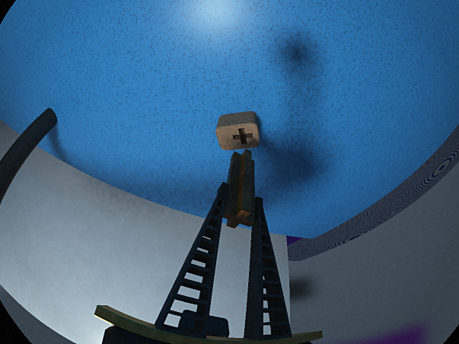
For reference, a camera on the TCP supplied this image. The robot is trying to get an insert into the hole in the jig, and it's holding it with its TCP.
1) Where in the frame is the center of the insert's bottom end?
(243, 158)

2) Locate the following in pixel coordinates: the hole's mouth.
(242, 136)

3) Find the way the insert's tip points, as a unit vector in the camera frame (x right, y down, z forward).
[0.07, -0.58, 0.81]

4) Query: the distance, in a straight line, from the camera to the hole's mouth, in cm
22.2 cm

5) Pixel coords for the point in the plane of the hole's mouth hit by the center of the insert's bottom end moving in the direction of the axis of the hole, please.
(243, 136)

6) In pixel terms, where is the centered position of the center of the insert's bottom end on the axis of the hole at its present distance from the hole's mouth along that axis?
(241, 158)

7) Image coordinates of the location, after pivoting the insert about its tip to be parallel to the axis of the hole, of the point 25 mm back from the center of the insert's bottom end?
(242, 175)

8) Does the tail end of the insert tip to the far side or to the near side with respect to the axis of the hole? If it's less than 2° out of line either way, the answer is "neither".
near side

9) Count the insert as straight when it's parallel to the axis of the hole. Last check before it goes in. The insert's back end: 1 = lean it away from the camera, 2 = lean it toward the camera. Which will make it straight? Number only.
1

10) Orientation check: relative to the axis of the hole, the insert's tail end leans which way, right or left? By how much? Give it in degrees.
1° left
